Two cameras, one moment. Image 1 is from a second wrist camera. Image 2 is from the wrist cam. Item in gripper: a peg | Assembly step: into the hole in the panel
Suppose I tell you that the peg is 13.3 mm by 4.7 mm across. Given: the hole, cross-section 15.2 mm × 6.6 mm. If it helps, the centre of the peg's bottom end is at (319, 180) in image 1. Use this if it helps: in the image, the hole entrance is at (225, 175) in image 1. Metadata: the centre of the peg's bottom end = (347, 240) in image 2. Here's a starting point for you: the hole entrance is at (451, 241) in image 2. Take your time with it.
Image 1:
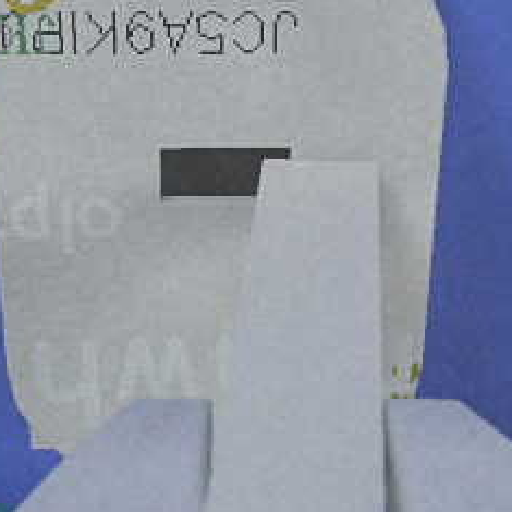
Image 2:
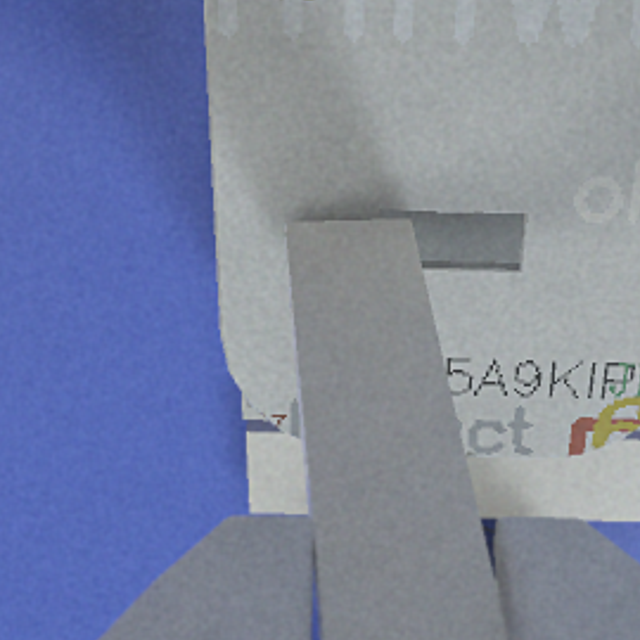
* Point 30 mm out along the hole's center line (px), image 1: (233, 291)
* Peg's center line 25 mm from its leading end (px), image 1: (313, 272)
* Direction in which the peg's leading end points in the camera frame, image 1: [0.07, -0.54, 0.84]
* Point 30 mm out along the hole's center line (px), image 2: (457, 393)
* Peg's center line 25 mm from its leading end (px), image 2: (367, 366)
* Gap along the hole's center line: 1 mm
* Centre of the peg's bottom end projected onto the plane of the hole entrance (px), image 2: (348, 236)
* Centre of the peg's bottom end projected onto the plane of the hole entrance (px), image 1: (319, 177)
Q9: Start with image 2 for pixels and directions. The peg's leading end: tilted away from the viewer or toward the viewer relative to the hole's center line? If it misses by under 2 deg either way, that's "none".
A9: none
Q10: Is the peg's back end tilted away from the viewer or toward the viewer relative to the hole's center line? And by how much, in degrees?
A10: 0 deg
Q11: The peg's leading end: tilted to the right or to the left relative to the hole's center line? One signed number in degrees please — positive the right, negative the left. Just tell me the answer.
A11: -6
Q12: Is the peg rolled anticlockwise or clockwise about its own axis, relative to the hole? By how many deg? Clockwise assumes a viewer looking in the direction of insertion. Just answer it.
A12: 0 deg
